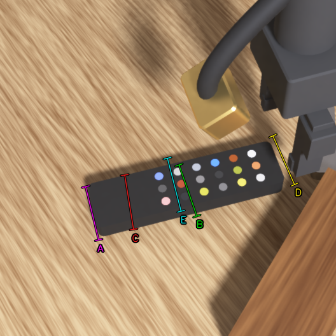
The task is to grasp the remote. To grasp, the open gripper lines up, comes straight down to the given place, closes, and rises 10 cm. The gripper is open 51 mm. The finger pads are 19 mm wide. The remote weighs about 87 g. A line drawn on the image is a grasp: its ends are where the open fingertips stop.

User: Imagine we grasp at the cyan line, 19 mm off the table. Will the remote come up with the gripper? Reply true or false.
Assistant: false
